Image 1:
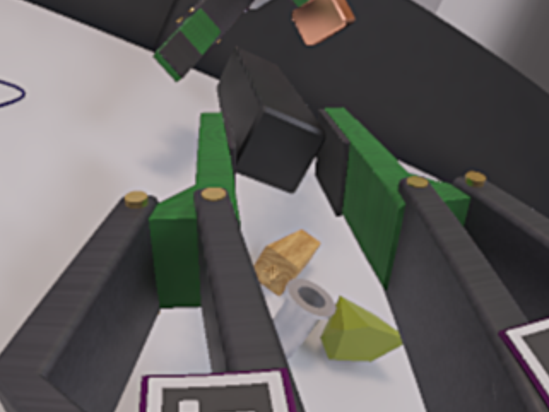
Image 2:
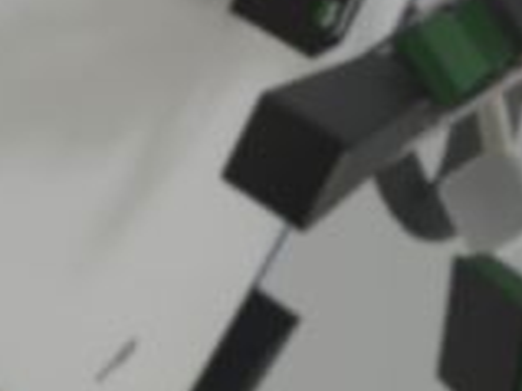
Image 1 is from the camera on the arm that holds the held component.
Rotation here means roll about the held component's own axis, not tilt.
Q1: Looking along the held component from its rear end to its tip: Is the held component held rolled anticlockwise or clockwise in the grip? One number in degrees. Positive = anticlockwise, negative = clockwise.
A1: -25
